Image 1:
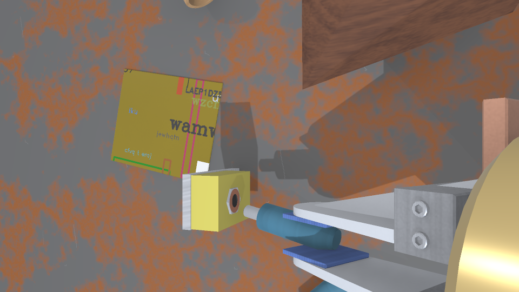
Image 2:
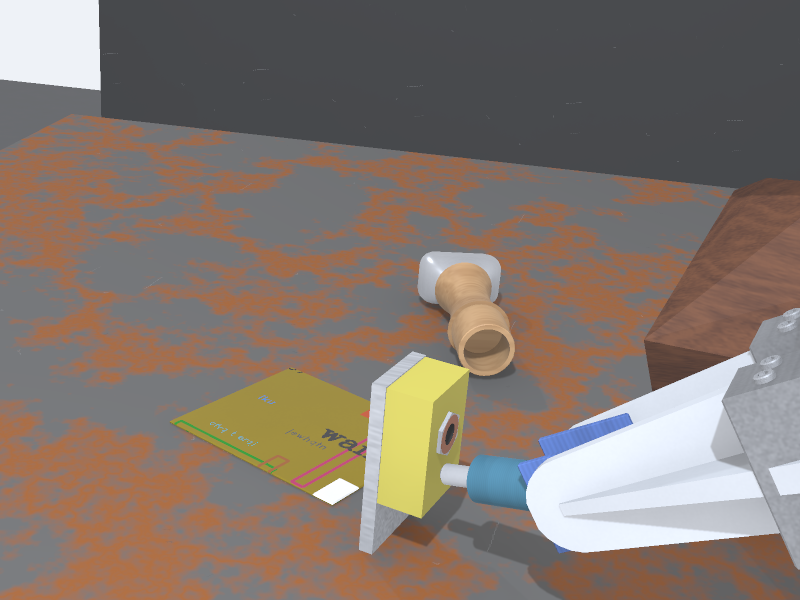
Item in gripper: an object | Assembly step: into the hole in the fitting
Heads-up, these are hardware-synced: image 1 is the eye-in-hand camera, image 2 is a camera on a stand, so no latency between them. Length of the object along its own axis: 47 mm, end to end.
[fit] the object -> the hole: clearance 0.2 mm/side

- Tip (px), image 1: (245, 210)
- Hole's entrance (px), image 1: (234, 200)
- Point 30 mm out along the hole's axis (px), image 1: (299, 204)
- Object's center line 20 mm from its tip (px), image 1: (281, 221)
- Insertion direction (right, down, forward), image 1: [-0.93, 0.00, 0.36]
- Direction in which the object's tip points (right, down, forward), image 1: [-0.79, -0.15, 0.59]
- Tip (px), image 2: (443, 473)
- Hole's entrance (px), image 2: (449, 434)
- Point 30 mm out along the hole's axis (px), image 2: (558, 467)
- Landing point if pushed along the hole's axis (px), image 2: (437, 471)
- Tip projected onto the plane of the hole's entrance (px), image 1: (242, 210)
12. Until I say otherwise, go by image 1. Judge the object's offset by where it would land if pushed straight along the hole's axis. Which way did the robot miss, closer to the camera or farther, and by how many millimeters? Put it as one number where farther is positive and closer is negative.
+9 mm
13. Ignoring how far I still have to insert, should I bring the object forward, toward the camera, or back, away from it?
I should bring it forward.
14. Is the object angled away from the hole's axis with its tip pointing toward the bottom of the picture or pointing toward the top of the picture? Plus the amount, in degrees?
11 deg up
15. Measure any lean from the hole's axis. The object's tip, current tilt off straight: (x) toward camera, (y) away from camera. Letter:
y
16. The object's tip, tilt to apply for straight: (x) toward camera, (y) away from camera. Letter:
x
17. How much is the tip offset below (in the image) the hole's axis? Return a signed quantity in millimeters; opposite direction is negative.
4
